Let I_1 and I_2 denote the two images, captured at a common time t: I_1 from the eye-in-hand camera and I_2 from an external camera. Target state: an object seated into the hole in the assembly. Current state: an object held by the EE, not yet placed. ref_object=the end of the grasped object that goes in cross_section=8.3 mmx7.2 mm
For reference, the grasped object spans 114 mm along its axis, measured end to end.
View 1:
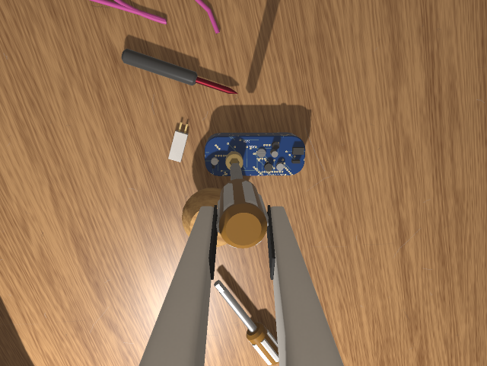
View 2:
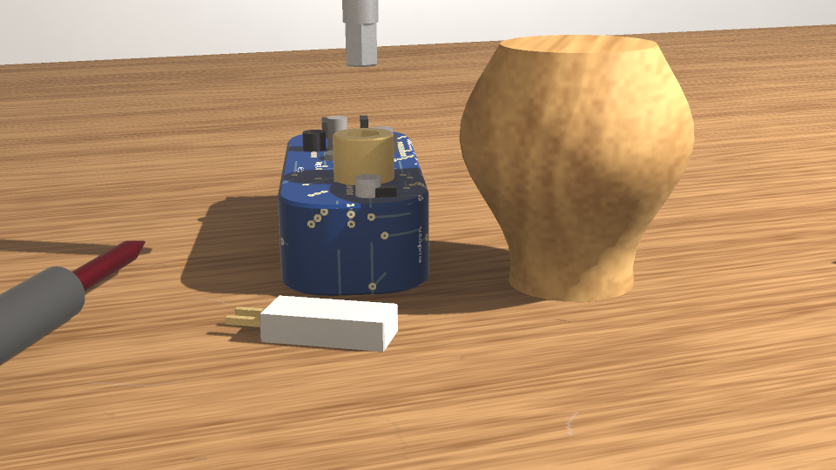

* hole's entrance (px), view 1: (234, 162)
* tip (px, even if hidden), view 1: (235, 167)
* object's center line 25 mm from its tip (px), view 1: (236, 175)
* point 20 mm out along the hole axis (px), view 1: (235, 168)
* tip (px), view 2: (361, 65)
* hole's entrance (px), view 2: (363, 133)
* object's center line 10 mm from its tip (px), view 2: (360, 21)
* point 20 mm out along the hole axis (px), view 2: (361, 48)
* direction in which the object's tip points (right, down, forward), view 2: [0.01, 0.96, 0.28]
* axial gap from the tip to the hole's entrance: 16.2 mm
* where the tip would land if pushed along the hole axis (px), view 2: (363, 133)
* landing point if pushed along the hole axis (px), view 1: (234, 162)

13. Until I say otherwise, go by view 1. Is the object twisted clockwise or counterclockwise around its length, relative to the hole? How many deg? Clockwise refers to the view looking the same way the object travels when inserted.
0°

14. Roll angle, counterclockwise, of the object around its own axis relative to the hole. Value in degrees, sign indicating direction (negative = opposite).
0

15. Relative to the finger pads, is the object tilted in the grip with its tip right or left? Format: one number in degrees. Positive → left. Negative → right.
3

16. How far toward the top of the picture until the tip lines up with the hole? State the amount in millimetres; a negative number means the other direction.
0.0

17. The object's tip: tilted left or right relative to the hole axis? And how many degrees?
0°
